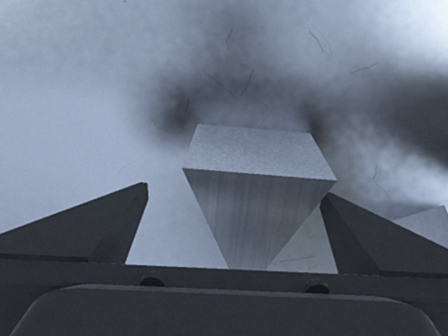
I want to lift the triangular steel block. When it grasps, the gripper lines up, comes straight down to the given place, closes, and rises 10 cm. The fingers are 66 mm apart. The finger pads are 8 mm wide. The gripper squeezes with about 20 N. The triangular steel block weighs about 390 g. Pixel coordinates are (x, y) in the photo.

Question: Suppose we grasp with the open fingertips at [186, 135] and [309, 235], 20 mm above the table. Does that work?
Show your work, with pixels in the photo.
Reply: Way in: clear.
The fingers overlap it by 16 mm from their tips.
Width at the pads: 47 mm
Once gripped, the pads press on it about 5° from head-on.
Weight: about 390 g
Center of mass: [251, 189], 8 mm horizontally from the middle of where it's gripped
The pads can hold that.
Answer: Yes.
